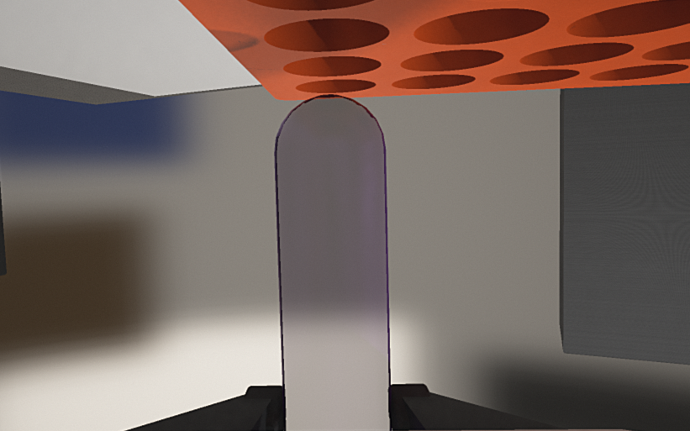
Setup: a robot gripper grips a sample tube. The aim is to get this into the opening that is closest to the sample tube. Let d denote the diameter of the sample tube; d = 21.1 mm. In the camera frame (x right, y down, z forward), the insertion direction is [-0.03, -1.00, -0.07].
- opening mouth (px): (326, 37)
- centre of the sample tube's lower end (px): (328, 96)
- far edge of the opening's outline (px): (326, 51)
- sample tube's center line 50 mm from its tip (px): (335, 356)
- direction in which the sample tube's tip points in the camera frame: [-0.03, -1.00, -0.07]
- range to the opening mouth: 10.6 cm
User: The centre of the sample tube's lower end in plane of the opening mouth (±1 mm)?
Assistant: no
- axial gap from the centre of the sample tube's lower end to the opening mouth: 11.1 mm
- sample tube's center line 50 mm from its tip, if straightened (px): (335, 356)
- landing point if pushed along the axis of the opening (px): (326, 35)
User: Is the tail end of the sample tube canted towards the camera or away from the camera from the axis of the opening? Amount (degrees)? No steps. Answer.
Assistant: 0°
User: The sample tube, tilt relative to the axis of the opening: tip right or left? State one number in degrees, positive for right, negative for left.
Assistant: 0
